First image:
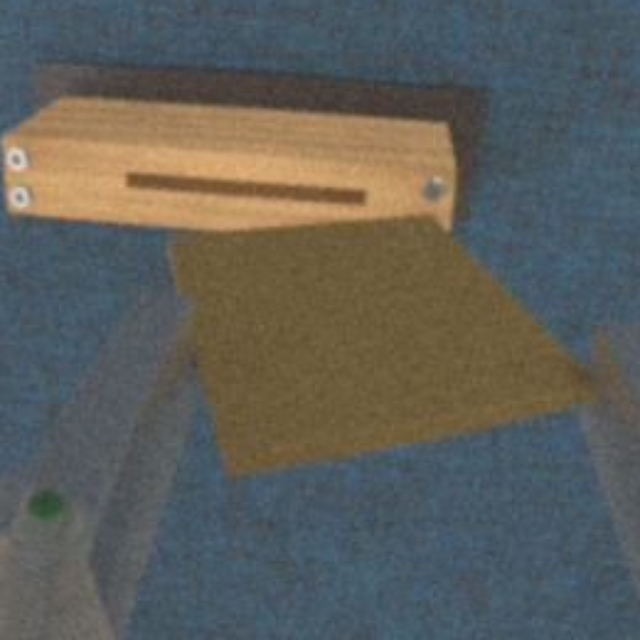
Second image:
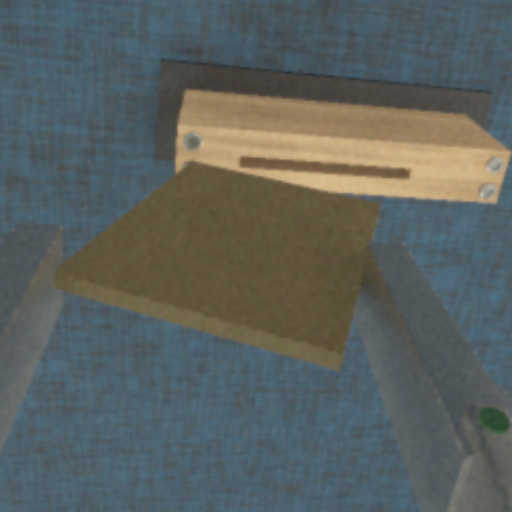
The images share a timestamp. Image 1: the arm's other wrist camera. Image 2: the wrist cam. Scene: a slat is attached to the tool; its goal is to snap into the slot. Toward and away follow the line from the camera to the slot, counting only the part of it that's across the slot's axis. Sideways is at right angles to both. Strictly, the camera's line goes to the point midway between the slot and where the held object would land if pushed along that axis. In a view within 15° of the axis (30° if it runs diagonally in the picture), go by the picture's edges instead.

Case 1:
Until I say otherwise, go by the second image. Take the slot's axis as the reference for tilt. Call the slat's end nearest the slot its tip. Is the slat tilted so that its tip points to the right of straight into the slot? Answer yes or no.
yes
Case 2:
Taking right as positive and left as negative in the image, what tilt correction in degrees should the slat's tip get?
-19°
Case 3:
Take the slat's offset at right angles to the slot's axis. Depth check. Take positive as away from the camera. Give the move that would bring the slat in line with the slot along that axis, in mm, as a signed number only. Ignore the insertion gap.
+8.8
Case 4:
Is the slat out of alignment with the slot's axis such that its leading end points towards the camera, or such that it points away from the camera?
Away
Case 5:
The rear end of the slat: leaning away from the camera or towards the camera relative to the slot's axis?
Towards
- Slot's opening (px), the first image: (242, 188)
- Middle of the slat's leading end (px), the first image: (304, 231)
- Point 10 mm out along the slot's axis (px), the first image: (235, 203)
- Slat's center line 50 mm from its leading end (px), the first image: (376, 347)
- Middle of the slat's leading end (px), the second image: (282, 187)
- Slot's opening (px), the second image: (326, 168)
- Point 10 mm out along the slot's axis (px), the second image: (331, 179)
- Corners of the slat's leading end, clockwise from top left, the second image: (192, 160), (381, 203), (378, 215), (191, 172)
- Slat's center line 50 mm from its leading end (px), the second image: (230, 261)
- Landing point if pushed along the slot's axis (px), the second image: (277, 161)
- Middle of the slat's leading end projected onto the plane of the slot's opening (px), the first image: (313, 198)
